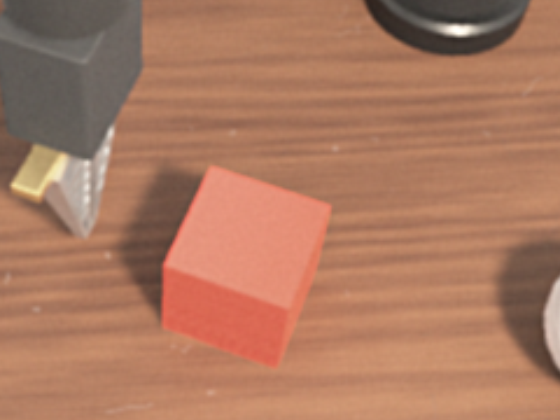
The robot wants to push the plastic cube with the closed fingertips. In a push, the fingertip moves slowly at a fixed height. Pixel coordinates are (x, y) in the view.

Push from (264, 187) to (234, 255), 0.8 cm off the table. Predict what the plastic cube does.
It slides, and turns counterclockwise by about 10° (seen from above).

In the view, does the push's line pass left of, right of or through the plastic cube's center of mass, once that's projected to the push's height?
Left of it

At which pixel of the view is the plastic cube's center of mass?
(244, 268)

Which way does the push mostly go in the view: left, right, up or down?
down
